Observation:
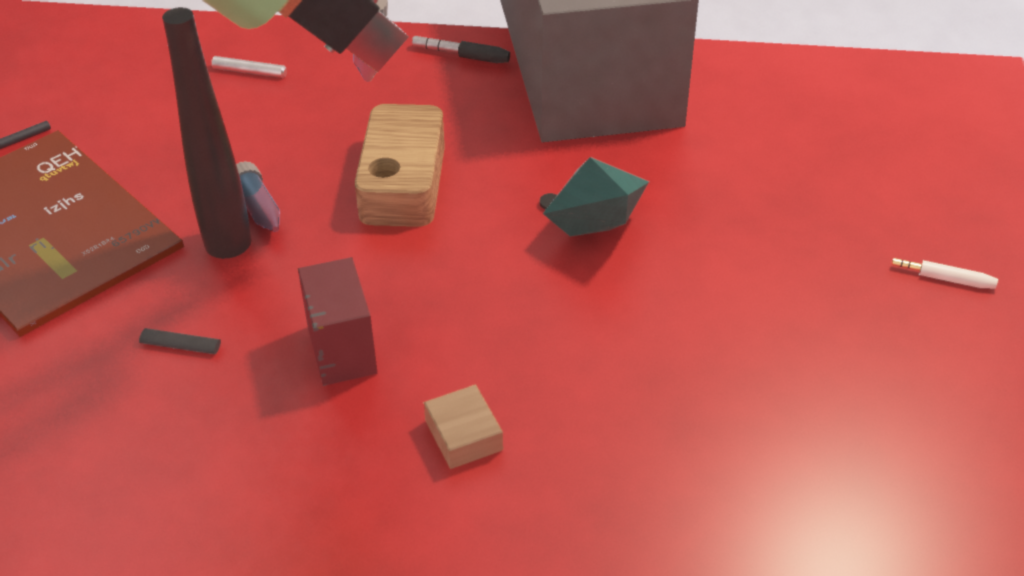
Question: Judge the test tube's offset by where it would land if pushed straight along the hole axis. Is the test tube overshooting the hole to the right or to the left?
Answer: left
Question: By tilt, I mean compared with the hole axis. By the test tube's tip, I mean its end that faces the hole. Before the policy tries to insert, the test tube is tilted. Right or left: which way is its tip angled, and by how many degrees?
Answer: Left, 5 degrees
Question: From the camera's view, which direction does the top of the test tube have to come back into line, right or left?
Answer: Left
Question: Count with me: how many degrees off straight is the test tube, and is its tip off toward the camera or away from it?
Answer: 9 degrees, away from the camera.
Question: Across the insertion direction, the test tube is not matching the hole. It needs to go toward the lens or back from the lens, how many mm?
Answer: Back from the lens, 4.7 mm.
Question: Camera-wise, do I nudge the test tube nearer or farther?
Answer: farther
